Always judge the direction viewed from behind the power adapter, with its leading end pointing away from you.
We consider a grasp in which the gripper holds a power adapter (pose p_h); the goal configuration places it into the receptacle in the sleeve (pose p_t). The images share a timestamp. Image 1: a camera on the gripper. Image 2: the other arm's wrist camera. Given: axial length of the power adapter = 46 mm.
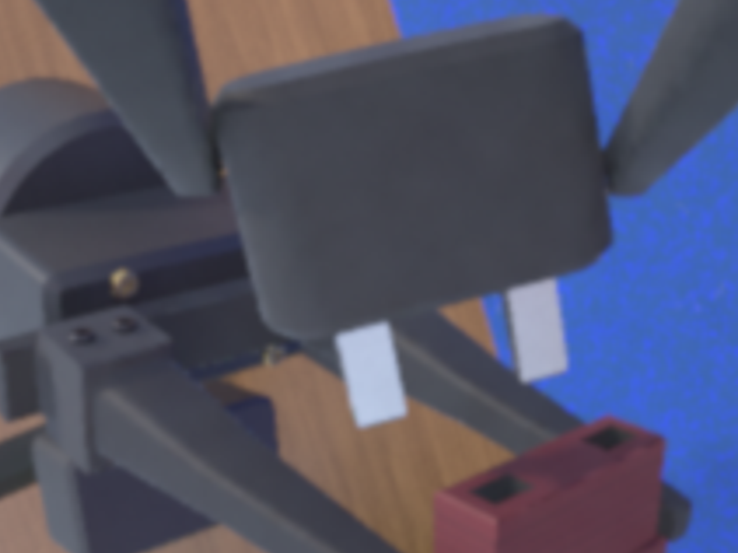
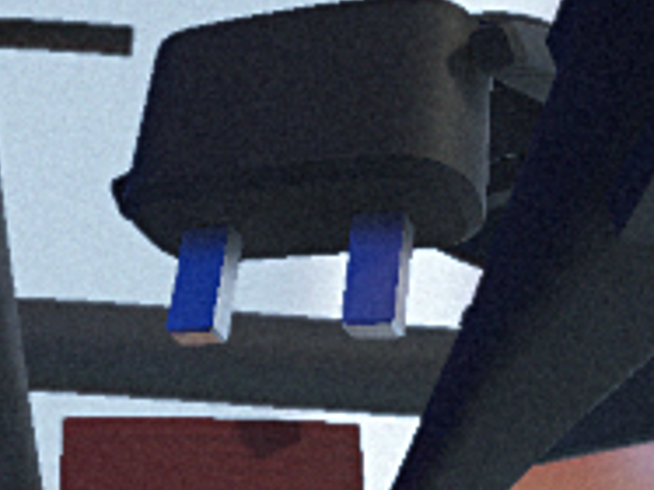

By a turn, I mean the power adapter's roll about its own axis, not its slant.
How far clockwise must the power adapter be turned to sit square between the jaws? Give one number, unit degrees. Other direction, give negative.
8.9
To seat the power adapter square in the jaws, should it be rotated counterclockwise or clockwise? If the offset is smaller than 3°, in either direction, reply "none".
Clockwise
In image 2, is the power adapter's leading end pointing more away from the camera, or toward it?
Toward
